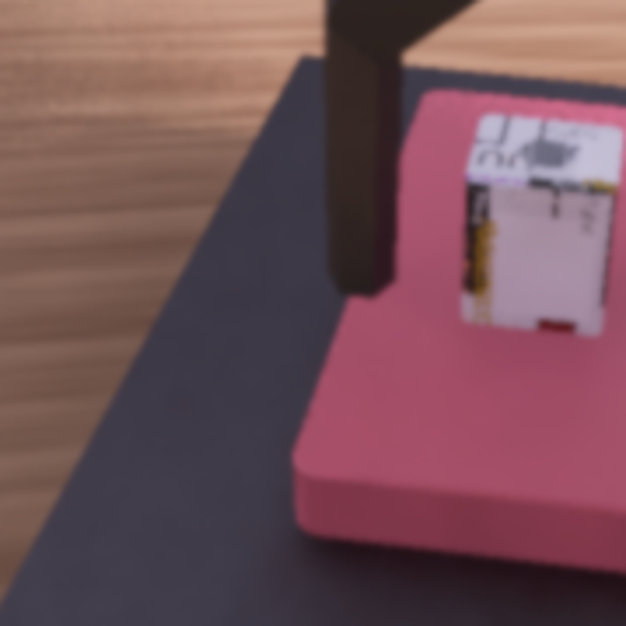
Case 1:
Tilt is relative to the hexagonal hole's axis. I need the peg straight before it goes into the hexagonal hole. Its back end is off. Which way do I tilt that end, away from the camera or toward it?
Away from the camera.
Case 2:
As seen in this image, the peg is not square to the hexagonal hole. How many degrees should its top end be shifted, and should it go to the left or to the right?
2 degrees, to the left
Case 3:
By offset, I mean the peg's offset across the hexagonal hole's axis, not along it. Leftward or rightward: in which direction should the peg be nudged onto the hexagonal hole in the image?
Rightward
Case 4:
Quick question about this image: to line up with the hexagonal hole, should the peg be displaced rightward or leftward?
It should be displaced rightward.
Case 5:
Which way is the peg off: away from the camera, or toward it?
toward
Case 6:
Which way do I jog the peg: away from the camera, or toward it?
away
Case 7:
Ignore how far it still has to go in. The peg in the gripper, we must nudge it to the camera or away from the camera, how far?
Away from the camera, 38 mm.
